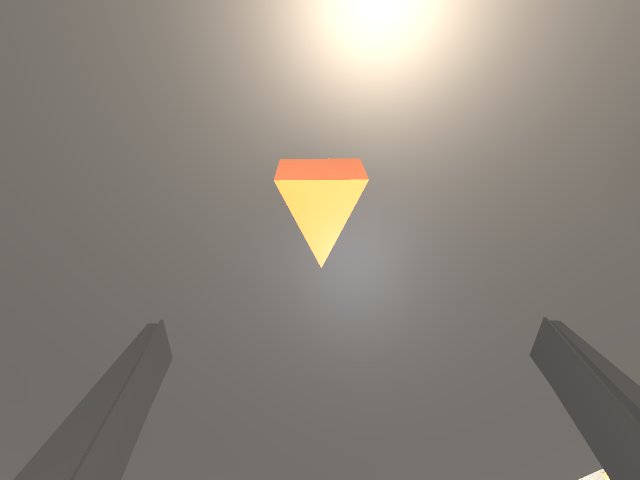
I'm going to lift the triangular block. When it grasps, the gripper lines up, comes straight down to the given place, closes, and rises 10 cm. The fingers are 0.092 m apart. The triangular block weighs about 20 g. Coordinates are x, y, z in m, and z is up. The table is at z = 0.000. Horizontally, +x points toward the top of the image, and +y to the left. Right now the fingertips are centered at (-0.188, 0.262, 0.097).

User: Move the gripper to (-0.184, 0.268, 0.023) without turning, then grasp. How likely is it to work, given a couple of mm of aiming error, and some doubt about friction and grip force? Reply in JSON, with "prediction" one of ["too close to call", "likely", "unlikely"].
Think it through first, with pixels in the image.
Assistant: Open fingertips: (213, 207) and (430, 206)
Their height above the table: 0.023 m
Way in: clear.
The fingers overlap it by 0.008 m from their tips.
Width at the pads: 0.028 m
Once gripped, the pads press on it about 25° from head-on.
Weight: about 20 g
Center of mass: (320, 198), 0.001 m horizontally from the middle of where it's gripped
The pads can hold that.
Answer: {"prediction": "likely"}

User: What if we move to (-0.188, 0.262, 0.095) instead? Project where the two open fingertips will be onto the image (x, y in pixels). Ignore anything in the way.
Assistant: (170, 334) and (532, 331)

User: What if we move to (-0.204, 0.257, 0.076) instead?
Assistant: (215, 330) and (501, 328)
